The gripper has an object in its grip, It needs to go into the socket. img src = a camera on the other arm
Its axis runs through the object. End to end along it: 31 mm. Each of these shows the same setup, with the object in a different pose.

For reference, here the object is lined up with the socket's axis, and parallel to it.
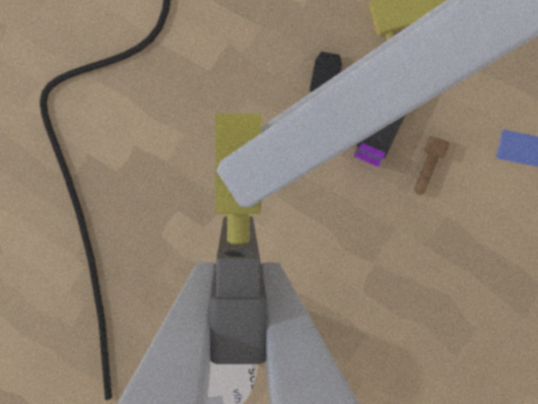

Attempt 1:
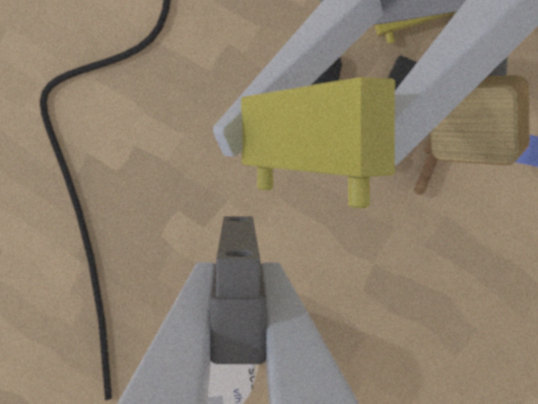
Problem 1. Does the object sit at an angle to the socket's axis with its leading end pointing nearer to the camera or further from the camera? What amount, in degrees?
0°
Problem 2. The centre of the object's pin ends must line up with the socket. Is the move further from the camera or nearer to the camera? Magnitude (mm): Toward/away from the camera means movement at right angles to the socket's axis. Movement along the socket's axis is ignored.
2 mm nearer
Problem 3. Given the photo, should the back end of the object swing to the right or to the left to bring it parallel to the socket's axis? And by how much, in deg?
1° right
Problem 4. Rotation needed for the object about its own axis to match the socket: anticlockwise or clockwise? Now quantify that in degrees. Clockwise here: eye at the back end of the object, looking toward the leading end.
27° clockwise

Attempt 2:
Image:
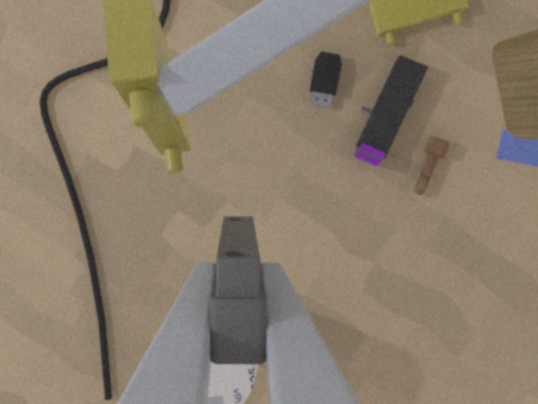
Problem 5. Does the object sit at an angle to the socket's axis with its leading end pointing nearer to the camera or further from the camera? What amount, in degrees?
19° nearer
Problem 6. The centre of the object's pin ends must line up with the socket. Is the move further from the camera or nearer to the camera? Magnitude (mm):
6 mm further
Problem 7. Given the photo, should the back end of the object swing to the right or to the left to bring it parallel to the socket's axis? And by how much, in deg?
7° right
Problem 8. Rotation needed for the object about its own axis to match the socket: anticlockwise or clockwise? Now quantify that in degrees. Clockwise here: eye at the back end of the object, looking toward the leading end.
0°

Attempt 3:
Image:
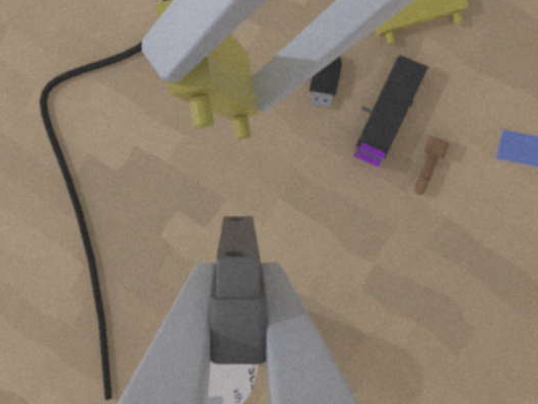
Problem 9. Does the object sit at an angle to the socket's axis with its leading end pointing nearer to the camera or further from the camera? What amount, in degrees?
7° nearer
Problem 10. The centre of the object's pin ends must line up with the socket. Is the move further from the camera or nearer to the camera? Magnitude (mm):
3 mm nearer
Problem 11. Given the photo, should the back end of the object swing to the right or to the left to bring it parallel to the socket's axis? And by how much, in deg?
9° right
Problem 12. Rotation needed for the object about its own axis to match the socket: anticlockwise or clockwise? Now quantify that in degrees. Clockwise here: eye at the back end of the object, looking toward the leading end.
13° anticlockwise

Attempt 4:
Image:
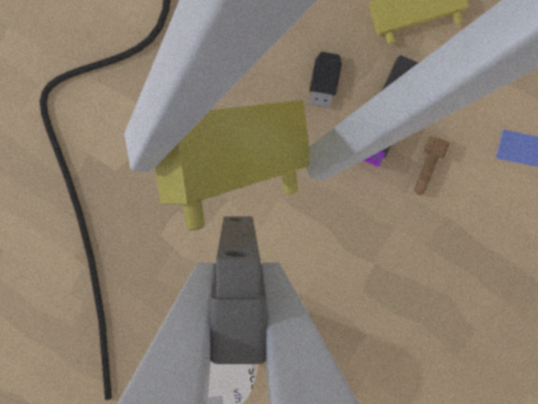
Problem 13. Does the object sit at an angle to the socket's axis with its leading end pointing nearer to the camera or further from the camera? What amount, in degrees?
2° further
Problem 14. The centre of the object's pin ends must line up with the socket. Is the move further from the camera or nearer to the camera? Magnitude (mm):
8 mm nearer
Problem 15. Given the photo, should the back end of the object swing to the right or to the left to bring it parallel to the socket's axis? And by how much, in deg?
8° right
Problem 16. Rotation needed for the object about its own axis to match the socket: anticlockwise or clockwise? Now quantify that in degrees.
41° anticlockwise

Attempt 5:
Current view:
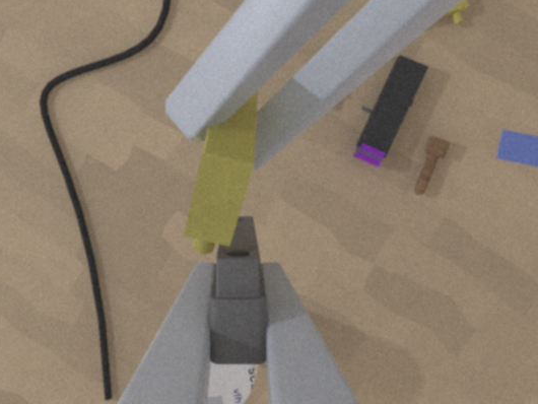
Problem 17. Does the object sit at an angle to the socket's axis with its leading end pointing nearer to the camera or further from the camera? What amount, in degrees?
31° further
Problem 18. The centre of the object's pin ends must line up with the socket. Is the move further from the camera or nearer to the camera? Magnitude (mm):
3 mm further
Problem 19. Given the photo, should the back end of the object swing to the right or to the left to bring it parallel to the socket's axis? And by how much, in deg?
12° left
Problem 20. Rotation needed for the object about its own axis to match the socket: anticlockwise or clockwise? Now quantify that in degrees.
0°

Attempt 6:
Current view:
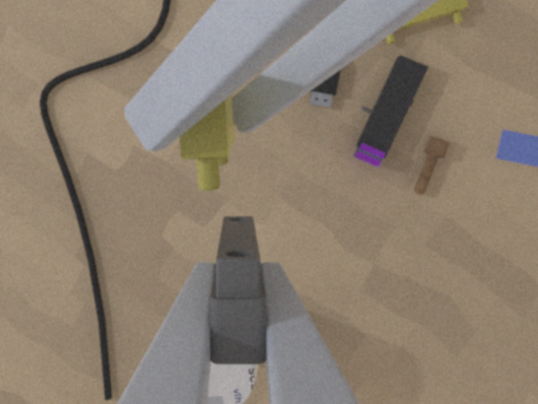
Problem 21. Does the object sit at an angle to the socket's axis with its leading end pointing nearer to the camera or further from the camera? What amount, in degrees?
3° further
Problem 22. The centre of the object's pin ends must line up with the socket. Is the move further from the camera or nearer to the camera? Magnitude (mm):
2 mm further
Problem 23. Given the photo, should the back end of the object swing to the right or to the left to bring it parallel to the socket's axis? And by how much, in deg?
3° right
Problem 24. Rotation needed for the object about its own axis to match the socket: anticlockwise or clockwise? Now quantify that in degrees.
1° anticlockwise

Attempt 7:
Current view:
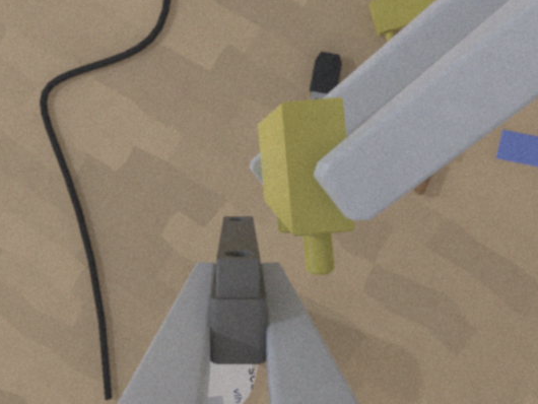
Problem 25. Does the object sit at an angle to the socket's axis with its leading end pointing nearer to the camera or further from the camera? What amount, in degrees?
2° nearer
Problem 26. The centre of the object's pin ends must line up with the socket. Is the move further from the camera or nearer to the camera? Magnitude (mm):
27 mm further
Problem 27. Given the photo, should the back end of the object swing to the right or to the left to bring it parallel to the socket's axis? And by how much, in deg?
5° right
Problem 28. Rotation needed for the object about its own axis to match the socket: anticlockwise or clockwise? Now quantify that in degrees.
2° clockwise
